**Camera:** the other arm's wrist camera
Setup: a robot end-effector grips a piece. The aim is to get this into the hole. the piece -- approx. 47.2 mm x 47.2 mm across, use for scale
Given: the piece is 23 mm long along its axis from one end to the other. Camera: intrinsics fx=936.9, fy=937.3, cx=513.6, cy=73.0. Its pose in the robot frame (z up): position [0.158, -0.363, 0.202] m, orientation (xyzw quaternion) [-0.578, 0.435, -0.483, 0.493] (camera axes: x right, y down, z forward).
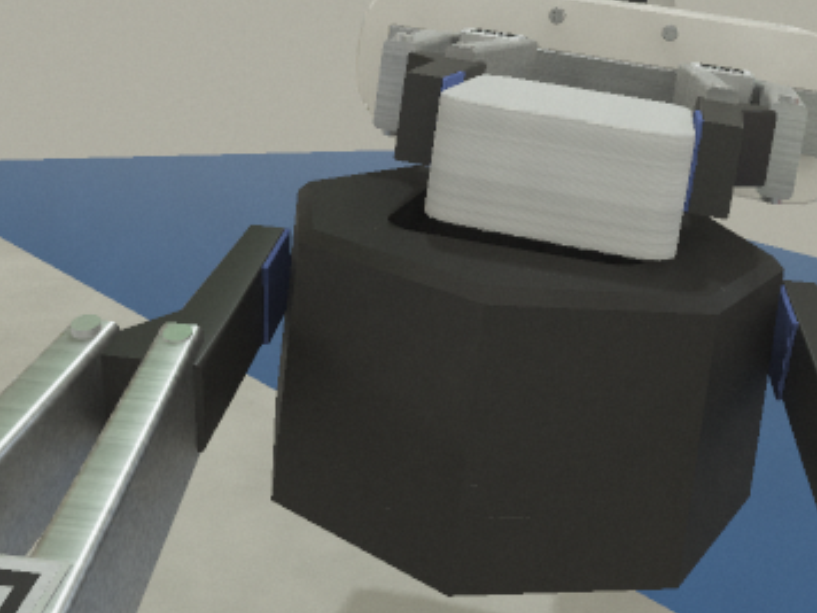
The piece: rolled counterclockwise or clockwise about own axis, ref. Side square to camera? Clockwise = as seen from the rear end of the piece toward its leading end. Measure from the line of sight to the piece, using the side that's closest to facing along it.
clockwise

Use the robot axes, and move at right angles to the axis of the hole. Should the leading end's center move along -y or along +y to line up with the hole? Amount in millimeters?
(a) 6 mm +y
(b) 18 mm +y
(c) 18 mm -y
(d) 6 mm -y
a

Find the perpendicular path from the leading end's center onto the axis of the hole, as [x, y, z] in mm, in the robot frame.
[-0.7, 5.7, 0.0]

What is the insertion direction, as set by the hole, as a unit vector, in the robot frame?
[0.04, 0.00, -1.00]

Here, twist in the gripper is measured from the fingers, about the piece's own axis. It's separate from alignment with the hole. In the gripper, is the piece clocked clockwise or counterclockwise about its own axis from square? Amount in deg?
0 degrees

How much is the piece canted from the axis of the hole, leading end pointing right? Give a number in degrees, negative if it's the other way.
-1

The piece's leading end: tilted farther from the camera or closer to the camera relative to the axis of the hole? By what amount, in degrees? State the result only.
1 degree farther
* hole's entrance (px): (528, 217)
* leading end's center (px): (558, 211)
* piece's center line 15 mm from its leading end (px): (569, 139)
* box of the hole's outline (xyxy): [376, 177, 651, 270]
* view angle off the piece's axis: 76 degrees
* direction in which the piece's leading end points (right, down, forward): [-0.14, 0.98, 0.11]
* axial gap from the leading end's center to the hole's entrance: 2 mm
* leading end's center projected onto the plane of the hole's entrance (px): (557, 221)
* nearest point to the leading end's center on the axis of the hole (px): (530, 208)
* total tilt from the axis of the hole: 2 degrees
